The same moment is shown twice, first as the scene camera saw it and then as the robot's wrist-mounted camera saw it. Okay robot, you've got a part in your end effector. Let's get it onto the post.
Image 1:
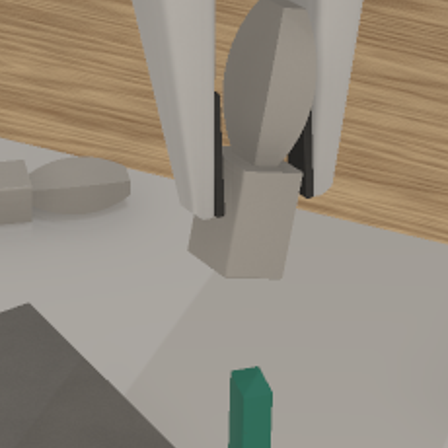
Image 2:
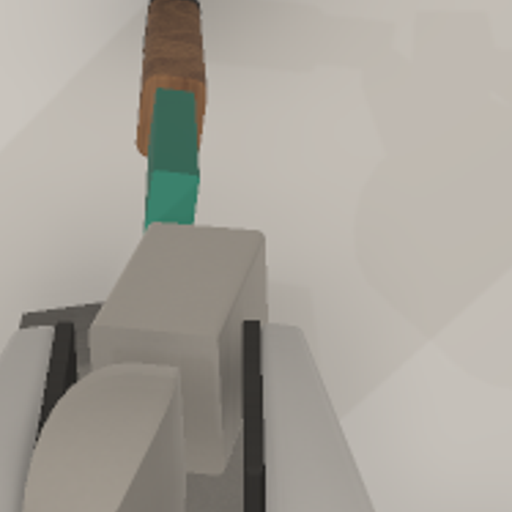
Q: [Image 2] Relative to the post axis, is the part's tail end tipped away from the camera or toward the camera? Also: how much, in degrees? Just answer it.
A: 12 degrees away
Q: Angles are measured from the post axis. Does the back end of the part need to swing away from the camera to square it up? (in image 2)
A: No
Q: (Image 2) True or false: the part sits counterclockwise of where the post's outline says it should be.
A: True.
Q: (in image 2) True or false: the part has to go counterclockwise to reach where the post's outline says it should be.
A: False.
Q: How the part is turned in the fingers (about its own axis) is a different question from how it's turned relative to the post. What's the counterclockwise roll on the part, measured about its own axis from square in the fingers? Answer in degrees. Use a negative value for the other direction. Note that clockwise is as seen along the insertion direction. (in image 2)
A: +2
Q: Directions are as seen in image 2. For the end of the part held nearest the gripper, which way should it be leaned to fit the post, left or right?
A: right
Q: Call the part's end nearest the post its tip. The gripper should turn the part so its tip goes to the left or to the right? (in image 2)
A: So the tip goes to the left.
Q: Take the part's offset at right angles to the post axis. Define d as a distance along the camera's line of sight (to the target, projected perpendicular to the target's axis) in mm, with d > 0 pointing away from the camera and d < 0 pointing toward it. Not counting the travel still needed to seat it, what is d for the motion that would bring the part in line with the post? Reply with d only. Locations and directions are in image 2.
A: -1
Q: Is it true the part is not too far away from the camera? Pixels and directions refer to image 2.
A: No
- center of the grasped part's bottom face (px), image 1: (234,264)
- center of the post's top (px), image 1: (251,382)
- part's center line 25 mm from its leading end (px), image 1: (255,152)
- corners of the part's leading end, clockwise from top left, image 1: (185,250), (243,251), (284,279), (225,279)
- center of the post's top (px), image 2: (171,208)
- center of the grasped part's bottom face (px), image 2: (210,290)
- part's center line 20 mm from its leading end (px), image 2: (165,383)
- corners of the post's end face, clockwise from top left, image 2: (152,169), (200,175), (190,247), (142,241)
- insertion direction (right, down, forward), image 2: [-0.05, -0.25, 0.97]
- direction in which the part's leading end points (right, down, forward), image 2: [0.22, -0.43, 0.88]
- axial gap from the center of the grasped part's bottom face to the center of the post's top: 32 mm
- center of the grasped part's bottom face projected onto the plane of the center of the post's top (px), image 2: (204,213)
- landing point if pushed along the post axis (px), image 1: (230,385)
